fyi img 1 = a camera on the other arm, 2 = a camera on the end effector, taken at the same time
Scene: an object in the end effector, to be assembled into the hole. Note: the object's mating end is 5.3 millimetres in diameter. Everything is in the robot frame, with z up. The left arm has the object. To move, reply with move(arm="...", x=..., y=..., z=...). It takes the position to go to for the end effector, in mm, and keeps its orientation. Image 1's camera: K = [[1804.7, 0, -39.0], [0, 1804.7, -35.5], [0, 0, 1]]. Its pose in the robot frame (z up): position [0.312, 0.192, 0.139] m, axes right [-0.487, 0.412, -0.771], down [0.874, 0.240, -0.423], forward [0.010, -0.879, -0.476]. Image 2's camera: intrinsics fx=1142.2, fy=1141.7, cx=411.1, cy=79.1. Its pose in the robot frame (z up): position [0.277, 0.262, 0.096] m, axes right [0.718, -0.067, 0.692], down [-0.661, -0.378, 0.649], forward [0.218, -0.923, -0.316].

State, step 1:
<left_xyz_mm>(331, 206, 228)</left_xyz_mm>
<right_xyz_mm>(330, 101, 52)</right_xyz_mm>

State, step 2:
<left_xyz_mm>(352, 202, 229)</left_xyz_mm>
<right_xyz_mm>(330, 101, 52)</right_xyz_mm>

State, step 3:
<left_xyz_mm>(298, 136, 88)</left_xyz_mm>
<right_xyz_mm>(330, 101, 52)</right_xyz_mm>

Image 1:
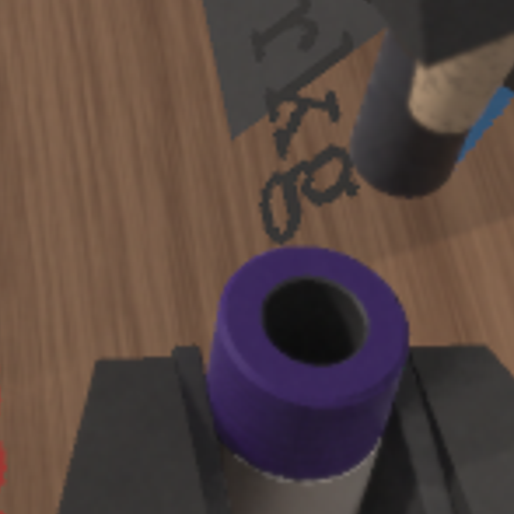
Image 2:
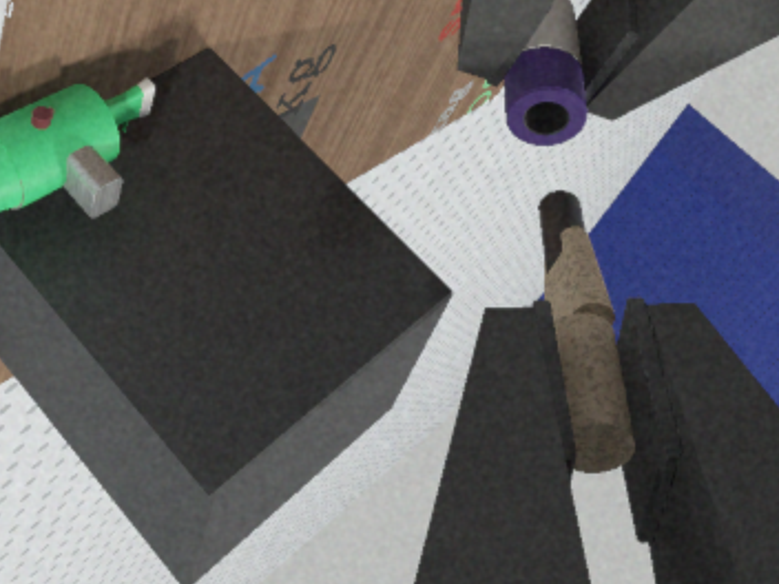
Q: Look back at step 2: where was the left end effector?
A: (352, 202, 229)
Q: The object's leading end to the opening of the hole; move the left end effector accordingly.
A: move(arm="left", x=309, y=124, z=76)
